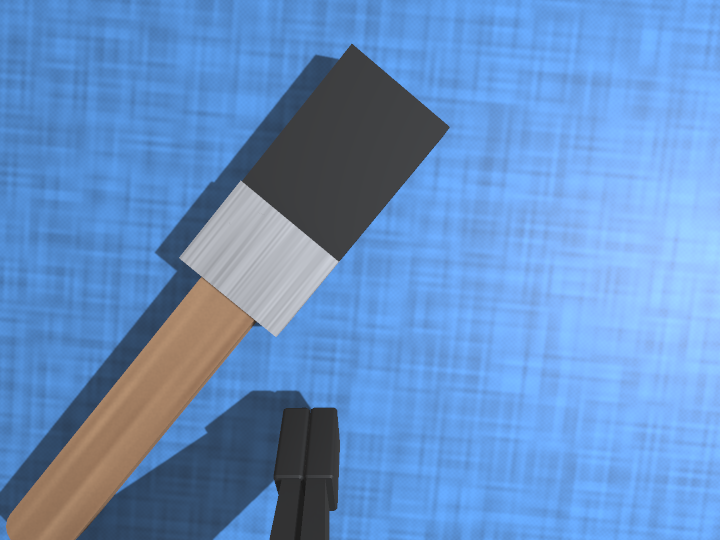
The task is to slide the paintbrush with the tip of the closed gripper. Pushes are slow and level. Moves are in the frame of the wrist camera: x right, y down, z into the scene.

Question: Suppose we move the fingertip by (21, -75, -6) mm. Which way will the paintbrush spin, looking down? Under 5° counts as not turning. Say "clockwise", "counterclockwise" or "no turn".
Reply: counterclockwise
